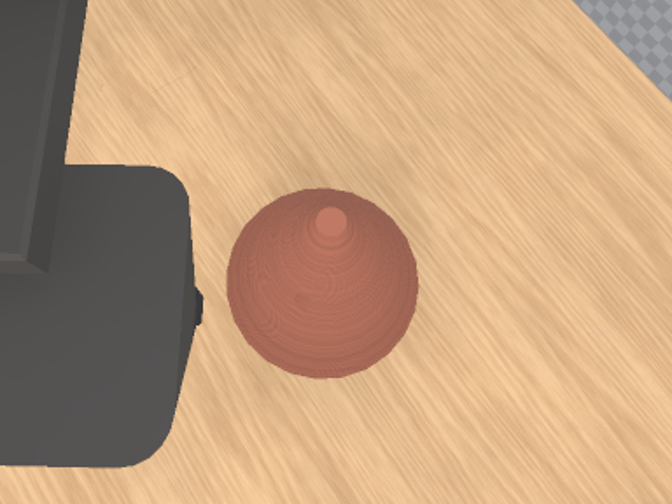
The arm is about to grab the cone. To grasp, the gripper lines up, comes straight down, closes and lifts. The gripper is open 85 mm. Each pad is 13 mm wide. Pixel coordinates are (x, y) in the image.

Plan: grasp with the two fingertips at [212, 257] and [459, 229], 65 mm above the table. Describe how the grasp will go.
It's held firmly, and lifts cleanly.
